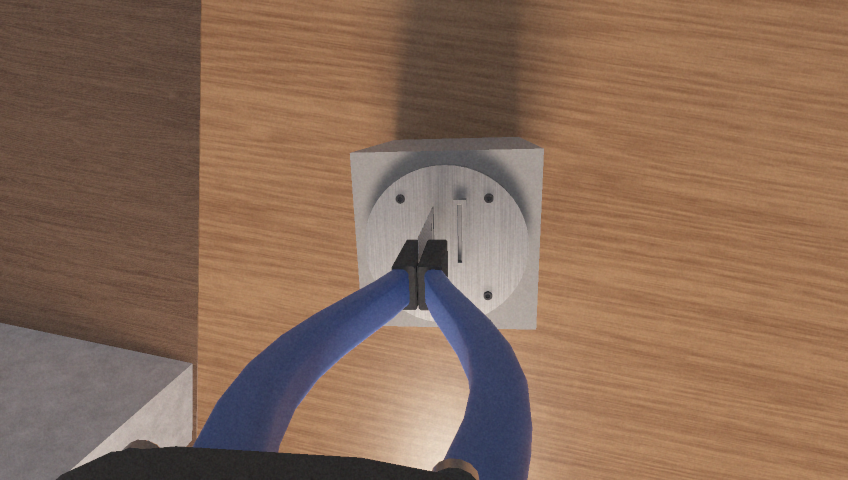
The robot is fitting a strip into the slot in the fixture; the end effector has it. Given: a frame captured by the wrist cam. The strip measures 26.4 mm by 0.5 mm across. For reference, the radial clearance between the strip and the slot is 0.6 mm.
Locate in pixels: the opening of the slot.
(459, 234)

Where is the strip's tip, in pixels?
(433, 234)

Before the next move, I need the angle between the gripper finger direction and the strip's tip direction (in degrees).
0 degrees

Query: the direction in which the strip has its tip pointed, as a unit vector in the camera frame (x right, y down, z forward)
[0.11, -0.27, 0.96]

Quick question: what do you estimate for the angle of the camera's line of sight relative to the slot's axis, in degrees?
15 degrees

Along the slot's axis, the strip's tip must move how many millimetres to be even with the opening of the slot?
1.3 mm

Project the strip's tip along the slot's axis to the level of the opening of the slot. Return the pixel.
(434, 233)

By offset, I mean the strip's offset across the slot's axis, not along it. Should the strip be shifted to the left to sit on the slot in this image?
No

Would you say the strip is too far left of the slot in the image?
Yes

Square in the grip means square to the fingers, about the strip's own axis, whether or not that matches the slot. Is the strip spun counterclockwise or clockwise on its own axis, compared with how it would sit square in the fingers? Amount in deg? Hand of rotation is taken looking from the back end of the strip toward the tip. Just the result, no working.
0 degrees

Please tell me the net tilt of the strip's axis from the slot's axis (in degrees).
0 degrees
